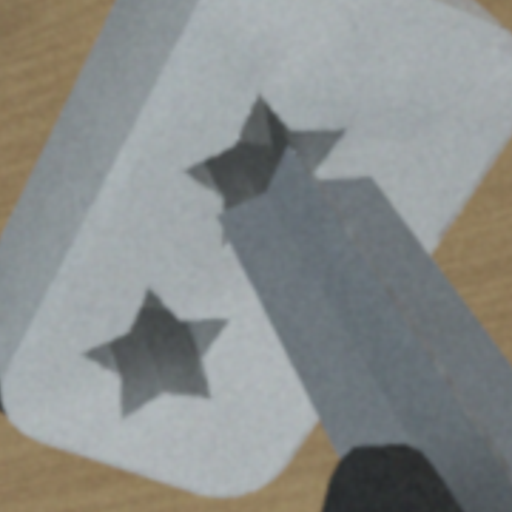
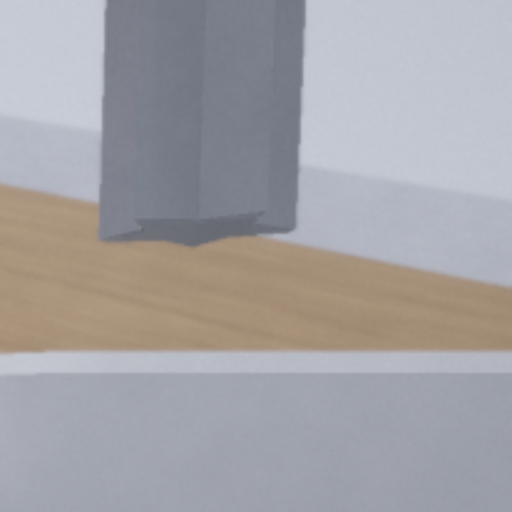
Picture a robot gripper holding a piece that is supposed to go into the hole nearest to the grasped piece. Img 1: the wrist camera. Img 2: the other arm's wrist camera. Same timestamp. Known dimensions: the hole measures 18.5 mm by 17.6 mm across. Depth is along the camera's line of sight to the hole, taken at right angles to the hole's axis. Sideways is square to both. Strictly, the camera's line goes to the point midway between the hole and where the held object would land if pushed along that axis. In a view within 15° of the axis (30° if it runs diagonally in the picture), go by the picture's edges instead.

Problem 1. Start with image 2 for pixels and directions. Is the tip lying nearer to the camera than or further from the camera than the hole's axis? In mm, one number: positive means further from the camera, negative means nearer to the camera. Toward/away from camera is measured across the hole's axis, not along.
0.2

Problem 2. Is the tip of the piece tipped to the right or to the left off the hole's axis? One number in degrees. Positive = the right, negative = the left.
0

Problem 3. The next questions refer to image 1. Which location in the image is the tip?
[294, 217]

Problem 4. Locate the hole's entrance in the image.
[266, 175]

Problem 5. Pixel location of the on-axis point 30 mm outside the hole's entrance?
[339, 294]

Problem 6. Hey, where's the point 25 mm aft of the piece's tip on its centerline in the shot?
[360, 326]

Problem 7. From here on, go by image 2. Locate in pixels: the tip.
[196, 232]

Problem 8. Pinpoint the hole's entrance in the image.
[192, 366]

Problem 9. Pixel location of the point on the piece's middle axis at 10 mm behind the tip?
[200, 114]

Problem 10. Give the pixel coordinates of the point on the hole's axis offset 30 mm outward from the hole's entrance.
[205, 10]

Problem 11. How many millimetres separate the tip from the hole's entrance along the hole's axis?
11.5 mm

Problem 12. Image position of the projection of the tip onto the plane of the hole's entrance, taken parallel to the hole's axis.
[191, 366]

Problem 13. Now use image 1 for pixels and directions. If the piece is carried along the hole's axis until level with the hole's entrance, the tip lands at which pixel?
[268, 175]

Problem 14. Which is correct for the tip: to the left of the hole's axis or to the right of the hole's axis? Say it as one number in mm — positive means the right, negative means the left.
0.1
